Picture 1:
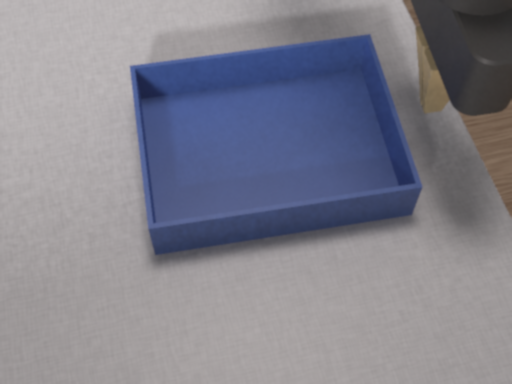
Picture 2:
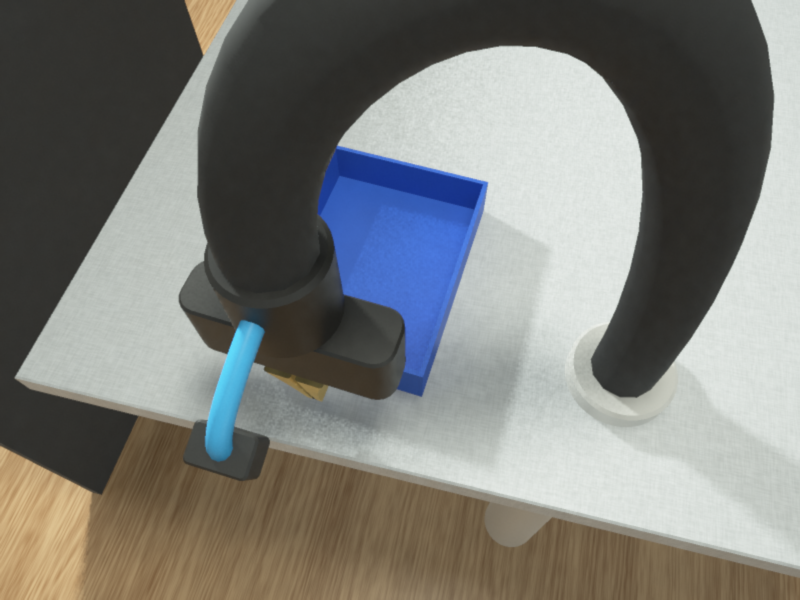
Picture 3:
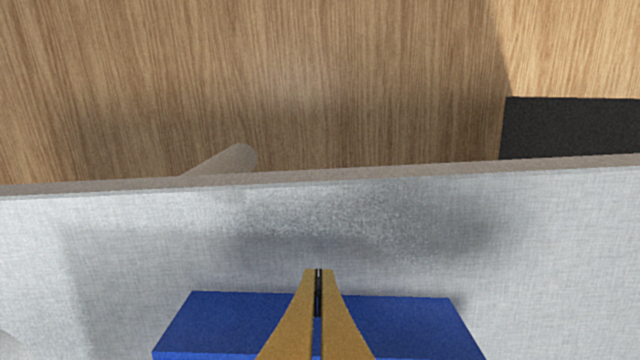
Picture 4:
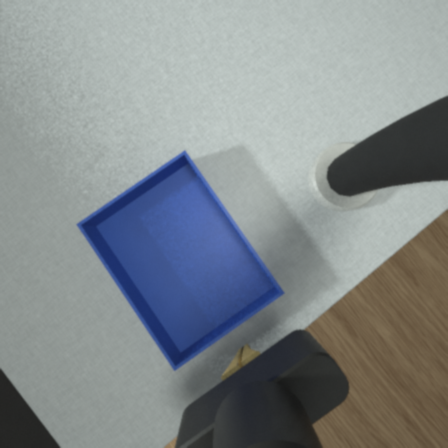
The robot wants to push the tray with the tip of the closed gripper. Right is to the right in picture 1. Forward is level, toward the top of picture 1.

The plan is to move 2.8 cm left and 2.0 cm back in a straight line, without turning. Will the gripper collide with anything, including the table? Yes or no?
Yes
